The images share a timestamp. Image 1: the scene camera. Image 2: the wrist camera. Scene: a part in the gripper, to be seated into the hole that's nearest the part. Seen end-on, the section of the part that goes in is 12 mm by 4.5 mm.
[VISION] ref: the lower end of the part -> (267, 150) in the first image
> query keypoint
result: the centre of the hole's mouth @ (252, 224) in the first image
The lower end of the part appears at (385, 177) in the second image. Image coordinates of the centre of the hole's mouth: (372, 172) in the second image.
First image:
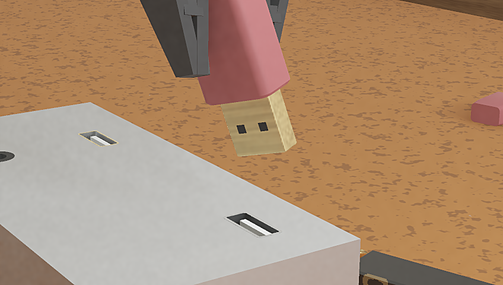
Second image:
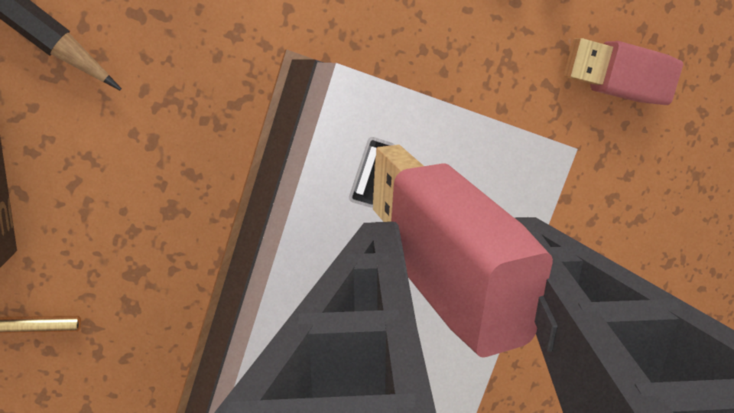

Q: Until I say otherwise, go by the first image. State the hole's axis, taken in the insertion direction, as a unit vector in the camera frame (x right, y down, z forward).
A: [-0.01, 0.95, 0.30]
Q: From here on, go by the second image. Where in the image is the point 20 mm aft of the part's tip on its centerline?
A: (444, 236)
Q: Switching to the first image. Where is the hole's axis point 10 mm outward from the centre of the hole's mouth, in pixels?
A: (252, 177)
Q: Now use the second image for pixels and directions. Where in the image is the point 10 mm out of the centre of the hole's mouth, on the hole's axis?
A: (386, 182)
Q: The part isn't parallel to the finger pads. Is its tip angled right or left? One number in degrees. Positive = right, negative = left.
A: -20
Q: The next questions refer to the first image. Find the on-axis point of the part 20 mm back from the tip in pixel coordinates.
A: (236, 54)
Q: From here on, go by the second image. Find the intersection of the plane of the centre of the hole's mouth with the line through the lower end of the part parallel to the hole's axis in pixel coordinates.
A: (363, 162)
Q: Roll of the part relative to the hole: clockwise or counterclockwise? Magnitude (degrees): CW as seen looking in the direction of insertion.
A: 22° counterclockwise
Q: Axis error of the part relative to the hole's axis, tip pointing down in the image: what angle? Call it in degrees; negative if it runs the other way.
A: -15
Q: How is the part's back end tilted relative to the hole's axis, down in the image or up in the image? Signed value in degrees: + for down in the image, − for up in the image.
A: 15
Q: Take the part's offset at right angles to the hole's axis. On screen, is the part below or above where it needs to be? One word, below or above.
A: above
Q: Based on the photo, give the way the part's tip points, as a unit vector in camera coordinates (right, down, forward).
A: [-0.40, -0.47, 0.79]
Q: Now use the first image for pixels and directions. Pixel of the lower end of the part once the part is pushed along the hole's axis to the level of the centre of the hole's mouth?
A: (266, 224)
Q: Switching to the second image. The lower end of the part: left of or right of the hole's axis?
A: Left
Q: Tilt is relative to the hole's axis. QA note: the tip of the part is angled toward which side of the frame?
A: Left
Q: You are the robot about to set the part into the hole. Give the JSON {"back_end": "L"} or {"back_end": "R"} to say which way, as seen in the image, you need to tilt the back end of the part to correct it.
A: {"back_end": "L"}
